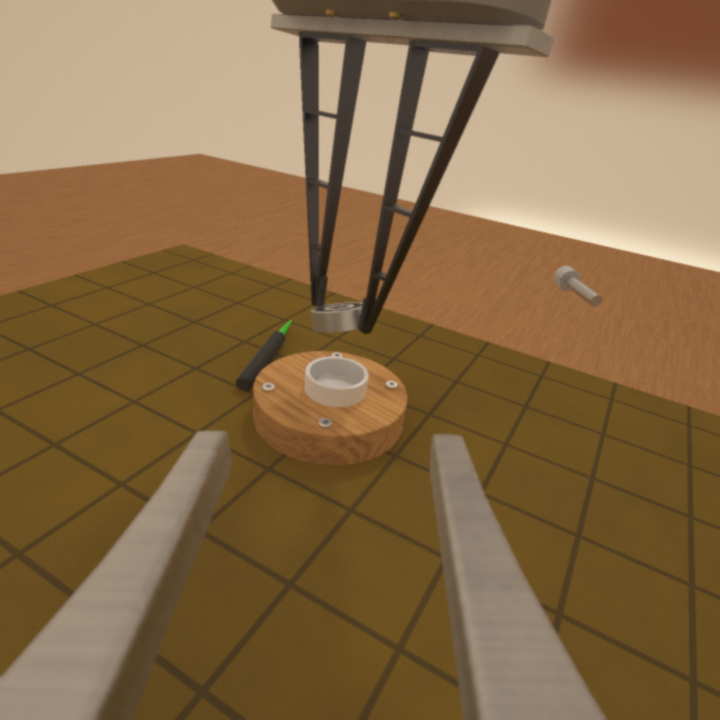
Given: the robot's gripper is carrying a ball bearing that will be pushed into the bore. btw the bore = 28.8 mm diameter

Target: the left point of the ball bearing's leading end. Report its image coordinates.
[313, 328]
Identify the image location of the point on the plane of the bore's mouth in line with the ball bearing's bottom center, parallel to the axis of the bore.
[336, 371]
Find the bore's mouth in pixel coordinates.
[337, 372]
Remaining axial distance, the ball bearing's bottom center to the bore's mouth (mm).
26.5 mm
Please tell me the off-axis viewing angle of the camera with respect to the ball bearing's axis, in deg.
79.6°
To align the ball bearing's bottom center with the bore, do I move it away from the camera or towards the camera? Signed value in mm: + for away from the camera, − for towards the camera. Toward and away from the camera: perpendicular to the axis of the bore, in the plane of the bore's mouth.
-0.2
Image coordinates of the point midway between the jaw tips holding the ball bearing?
[339, 318]
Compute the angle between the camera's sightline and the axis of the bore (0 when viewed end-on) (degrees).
59.1°
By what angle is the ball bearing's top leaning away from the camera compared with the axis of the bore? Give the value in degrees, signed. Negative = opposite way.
15.2
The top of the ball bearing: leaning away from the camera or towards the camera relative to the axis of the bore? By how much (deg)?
away, 15.2°
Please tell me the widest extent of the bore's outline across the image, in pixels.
55 px
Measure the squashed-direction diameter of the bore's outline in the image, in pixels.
28 px
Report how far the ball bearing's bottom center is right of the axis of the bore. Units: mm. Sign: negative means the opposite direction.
-0.3
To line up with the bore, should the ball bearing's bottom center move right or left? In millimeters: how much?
right, 0.3 mm
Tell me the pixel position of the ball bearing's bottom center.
[341, 326]
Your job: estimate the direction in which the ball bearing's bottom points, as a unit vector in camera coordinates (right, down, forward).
[0.10, 0.96, 0.25]
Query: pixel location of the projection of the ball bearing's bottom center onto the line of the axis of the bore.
[341, 326]
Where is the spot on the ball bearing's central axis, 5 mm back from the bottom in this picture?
[340, 316]
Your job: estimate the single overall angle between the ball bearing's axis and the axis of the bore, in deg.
19.1°
